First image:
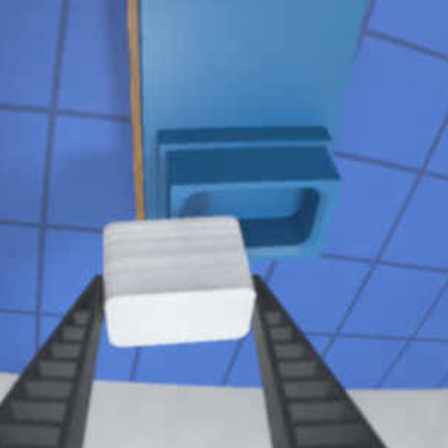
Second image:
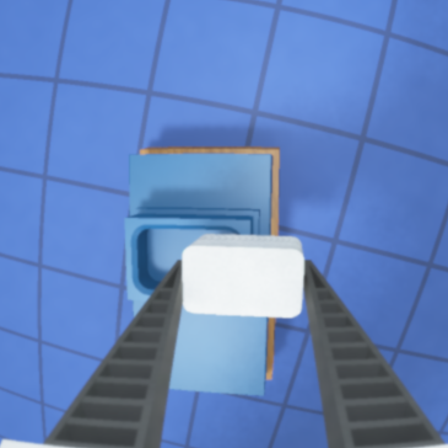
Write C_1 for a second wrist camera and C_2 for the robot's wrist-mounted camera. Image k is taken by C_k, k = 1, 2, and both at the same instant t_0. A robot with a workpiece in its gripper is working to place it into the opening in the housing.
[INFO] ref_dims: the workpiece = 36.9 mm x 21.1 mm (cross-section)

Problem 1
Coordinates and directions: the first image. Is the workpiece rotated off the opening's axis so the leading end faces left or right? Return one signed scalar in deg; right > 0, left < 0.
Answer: 0.0

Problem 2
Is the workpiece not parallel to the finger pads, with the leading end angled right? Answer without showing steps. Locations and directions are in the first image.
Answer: no

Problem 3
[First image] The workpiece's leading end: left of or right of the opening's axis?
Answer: left
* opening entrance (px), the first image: [252, 224]
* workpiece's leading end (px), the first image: [171, 245]
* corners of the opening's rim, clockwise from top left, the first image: [186, 196], [325, 191], [309, 249], [184, 256]
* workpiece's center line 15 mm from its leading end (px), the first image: [176, 286]
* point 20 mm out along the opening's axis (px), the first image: [266, 277]
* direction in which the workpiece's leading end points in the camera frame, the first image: [-0.10, -0.77, 0.63]
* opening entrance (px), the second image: [185, 261]
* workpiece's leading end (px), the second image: [249, 264]
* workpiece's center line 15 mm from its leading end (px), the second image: [245, 274]
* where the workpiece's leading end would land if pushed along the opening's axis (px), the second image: [250, 261]
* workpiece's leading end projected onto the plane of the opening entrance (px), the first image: [169, 231]
